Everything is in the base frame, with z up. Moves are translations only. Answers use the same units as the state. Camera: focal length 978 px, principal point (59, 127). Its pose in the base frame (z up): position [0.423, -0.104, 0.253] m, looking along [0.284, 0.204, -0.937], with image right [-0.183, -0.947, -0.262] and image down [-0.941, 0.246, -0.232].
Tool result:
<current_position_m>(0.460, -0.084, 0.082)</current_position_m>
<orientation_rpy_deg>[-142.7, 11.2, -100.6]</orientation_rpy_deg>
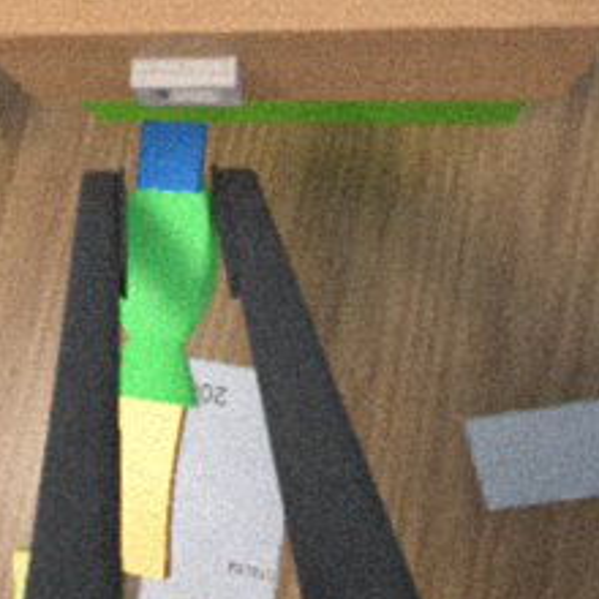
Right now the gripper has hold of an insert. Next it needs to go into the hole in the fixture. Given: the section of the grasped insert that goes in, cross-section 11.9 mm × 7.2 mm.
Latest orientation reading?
[-142.7, 11.2, -100.6]
